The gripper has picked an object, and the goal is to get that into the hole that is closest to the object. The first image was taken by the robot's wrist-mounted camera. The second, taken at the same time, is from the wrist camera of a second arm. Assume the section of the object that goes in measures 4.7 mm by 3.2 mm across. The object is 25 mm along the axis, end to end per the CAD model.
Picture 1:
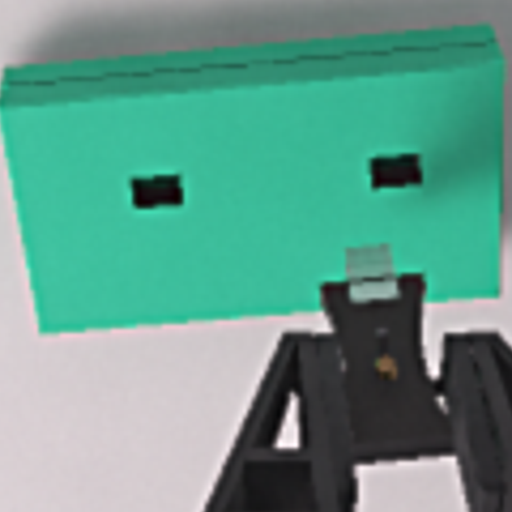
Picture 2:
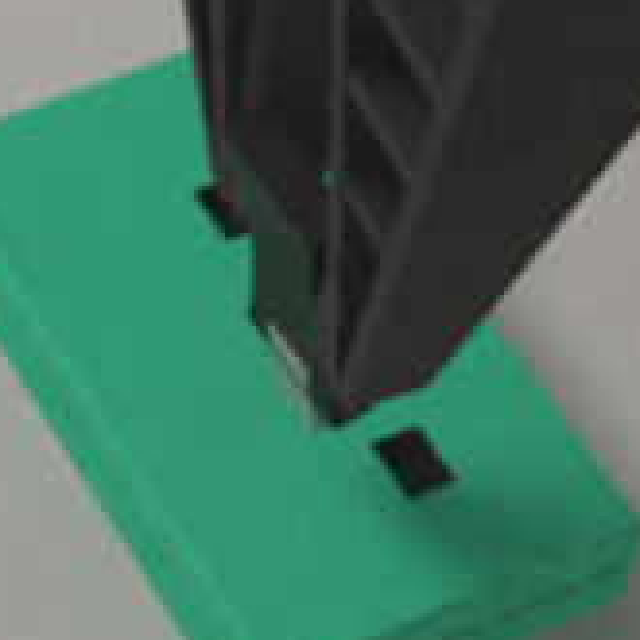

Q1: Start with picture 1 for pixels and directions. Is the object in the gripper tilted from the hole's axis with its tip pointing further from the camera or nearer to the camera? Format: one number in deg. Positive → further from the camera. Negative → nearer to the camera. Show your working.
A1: If it were straight, the object would be seen about 34° from end-on
It's seen about 45° from end-on
Its rear end leans 45 - 34 = 11° further from the camera, so its tip points nearer to the camera
Answer: -11

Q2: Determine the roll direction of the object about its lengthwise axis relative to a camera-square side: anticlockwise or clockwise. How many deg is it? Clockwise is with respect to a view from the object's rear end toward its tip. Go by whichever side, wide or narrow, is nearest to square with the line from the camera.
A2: Clockwise, 3°

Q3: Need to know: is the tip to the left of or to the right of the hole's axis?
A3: Left

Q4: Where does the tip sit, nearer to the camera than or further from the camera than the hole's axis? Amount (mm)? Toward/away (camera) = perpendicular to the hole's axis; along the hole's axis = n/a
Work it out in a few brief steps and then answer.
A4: Picture 1: tip at [367, 256], hole at [395, 171]
Picture 2: tip at [316, 398], hole at [413, 461]
Let g be the gap along the axis, d the offset away from picture 1's camera, and s the offset to the right in picture 1
s ≈ -4.5 mm
In picture 1 it looks 7.9 mm out along the axis: 0.51 g + 0.86 d + 0.02 s = 7.9
In picture 2 it looks 2.7 mm out along the axis: 0.6 g - 0.6 d - 0.53 s = 2.7
Solving: g = 6.2 mm, d = 5.6 mm
Answer: Further, 5.6 mm

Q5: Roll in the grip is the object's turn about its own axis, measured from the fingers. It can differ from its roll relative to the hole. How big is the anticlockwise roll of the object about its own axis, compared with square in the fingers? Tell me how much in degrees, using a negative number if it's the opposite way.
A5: 7
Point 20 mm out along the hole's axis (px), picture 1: [419, 278]
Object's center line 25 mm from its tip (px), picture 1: [396, 446]
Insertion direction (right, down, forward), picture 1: [-0.01, -0.57, 0.82]
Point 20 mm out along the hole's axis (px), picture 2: [454, 273]
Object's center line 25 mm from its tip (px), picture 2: [288, 179]
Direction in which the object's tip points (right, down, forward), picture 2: [0.15, 0.49, 0.86]
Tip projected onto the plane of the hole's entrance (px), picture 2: [306, 454]
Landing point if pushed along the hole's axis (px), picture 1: [362, 224]

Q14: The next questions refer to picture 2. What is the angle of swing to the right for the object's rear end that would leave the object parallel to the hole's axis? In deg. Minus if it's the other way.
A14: 9
